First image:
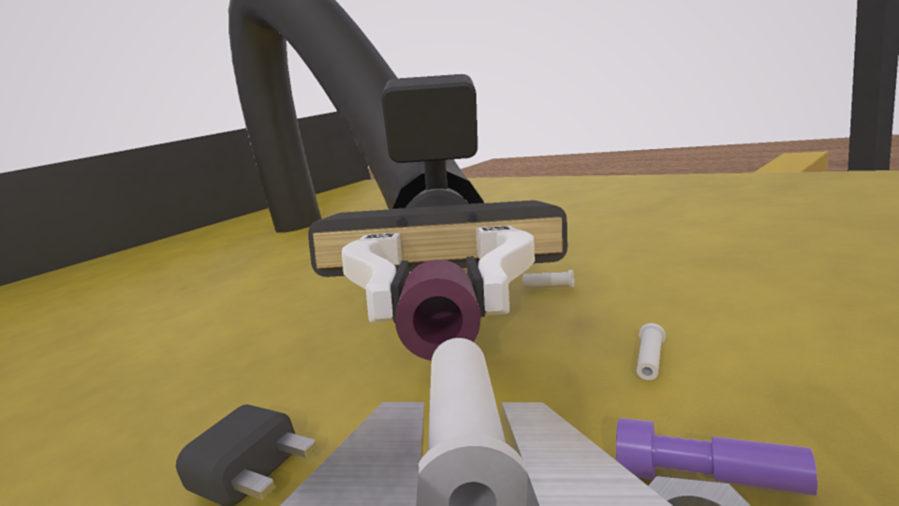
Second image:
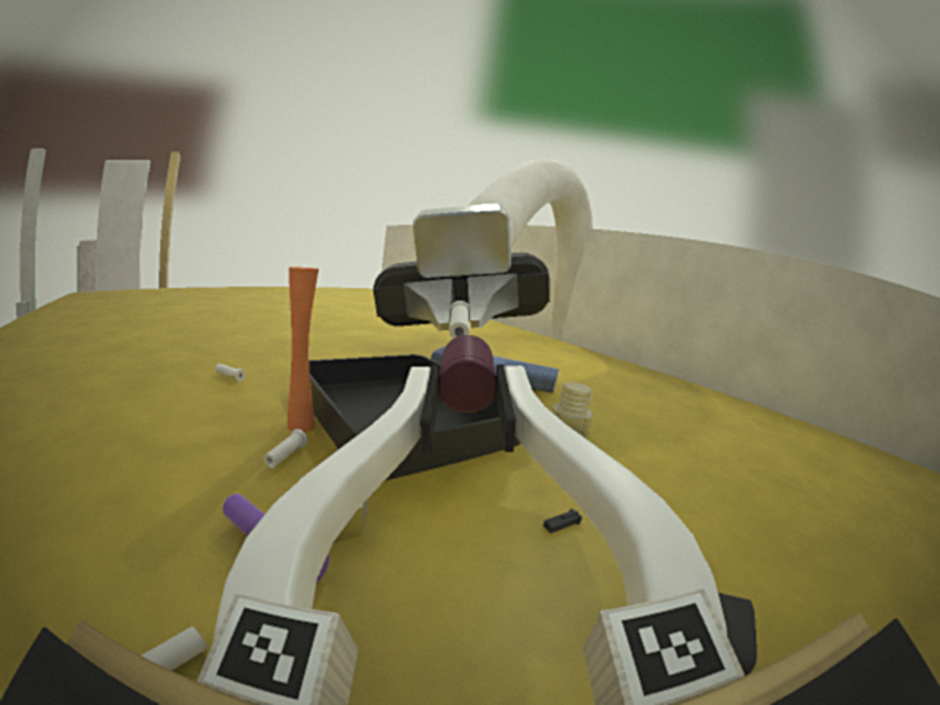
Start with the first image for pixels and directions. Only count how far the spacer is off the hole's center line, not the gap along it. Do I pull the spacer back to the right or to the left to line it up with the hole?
left
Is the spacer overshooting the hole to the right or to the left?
right
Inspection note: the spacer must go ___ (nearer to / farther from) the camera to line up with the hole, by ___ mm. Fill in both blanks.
Farther from, 1.3 mm
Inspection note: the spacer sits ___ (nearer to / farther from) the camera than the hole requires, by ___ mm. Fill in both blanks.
Nearer to, 1.3 mm
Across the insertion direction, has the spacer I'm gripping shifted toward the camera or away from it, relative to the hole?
It has shifted toward the camera.
